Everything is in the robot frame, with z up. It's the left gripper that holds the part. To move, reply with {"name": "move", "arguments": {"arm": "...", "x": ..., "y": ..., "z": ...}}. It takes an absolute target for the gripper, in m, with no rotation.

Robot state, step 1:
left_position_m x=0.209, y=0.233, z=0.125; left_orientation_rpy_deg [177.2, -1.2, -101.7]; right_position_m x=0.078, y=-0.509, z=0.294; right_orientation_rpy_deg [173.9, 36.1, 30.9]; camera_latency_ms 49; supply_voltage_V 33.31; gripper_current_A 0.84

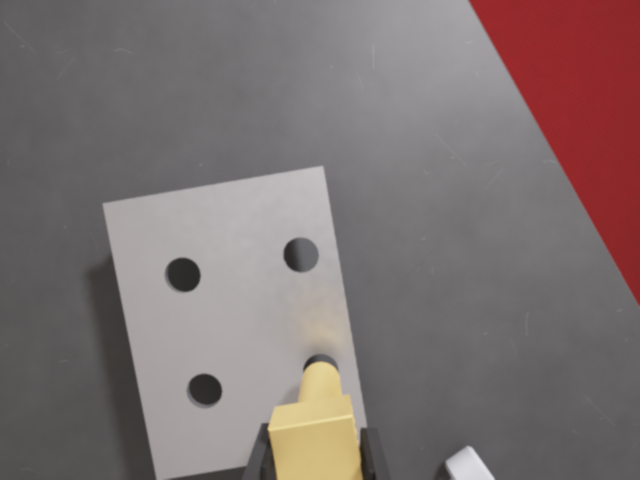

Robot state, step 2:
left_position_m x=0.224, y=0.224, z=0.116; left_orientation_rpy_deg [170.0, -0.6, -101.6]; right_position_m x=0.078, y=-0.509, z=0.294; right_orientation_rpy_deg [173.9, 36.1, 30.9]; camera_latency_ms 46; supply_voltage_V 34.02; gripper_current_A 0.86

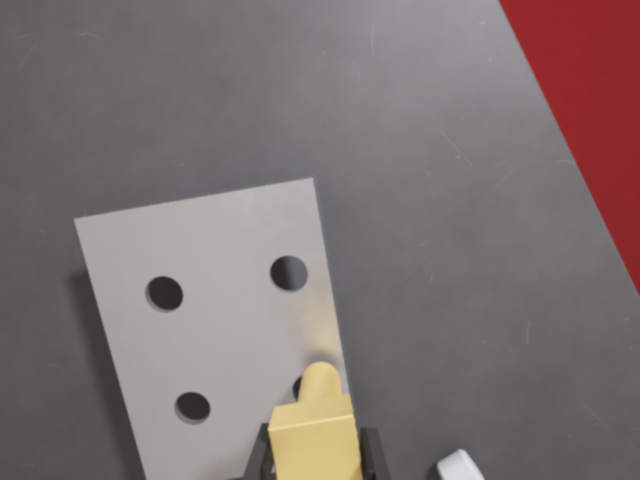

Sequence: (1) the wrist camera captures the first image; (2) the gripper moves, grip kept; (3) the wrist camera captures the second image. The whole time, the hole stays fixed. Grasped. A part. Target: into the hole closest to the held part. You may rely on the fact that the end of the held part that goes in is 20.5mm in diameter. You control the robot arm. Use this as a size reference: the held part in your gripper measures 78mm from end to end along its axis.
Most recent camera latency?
46 ms
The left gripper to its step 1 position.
{"name": "move", "arguments": {"arm": "left", "x": 0.209, "y": 0.233, "z": 0.125}}
